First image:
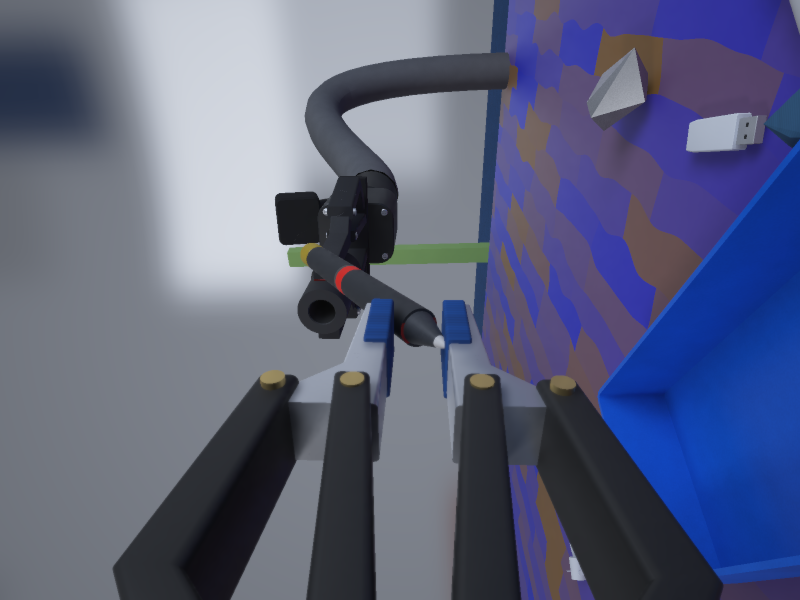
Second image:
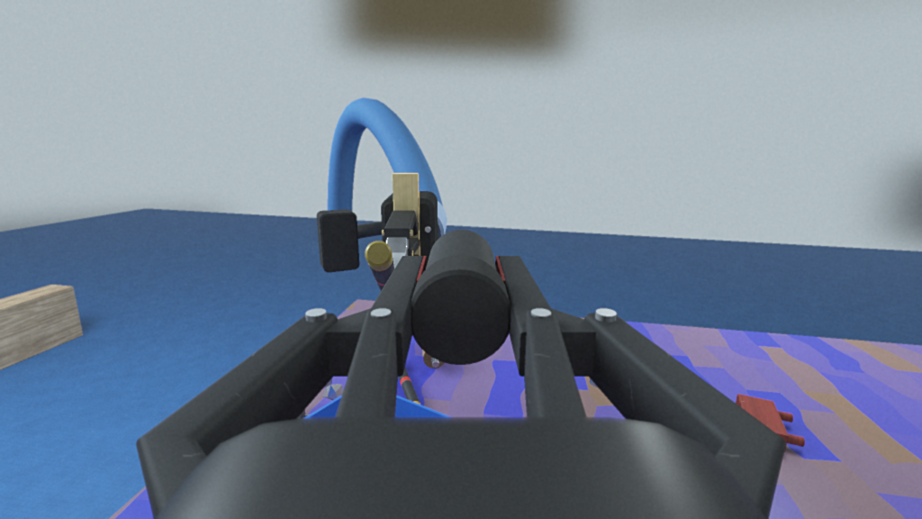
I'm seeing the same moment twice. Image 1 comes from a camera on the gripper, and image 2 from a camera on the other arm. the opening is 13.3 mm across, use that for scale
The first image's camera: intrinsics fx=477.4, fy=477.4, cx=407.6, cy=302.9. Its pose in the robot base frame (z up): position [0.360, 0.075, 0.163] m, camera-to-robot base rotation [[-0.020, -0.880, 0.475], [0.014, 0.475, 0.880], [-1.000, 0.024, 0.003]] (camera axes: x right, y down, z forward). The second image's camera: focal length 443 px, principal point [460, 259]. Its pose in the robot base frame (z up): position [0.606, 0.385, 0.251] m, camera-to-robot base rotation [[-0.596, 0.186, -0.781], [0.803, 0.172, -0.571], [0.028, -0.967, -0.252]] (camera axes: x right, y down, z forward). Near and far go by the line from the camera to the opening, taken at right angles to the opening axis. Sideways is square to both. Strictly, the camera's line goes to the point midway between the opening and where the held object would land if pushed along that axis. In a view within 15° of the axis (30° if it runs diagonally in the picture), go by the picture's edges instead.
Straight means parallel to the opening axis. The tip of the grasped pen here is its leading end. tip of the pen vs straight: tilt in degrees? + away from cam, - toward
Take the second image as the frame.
-28°
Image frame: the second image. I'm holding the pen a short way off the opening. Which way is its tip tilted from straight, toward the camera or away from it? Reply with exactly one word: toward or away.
toward
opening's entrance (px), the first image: [322, 312]
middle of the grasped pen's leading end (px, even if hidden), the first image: [311, 254]
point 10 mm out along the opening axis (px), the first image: [318, 321]
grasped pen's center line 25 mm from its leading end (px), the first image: [327, 265]
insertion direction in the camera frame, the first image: [0.03, -0.43, 0.90]
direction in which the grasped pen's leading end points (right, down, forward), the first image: [-0.44, -0.27, 0.86]
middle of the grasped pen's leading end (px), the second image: [378, 253]
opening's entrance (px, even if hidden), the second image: [461, 261]
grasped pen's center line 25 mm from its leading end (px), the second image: [381, 264]
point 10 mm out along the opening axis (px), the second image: [461, 254]
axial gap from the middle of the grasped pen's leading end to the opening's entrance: 7.5 mm
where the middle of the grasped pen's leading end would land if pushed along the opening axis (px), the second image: [374, 258]
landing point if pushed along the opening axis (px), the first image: [314, 248]
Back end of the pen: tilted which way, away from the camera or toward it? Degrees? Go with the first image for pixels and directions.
Toward the camera, 21°
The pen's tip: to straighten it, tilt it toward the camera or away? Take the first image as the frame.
Toward, by 21°.
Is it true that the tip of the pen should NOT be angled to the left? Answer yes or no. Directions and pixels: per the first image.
yes
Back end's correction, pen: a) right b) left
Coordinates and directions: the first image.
b
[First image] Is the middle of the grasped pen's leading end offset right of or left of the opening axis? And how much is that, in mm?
16.8 mm left
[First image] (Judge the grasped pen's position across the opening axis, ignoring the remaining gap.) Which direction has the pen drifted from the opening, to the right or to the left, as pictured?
It has drifted to the left.
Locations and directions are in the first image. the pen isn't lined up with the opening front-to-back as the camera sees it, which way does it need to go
back, away from the camera
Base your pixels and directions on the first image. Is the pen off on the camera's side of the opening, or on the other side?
the camera's side
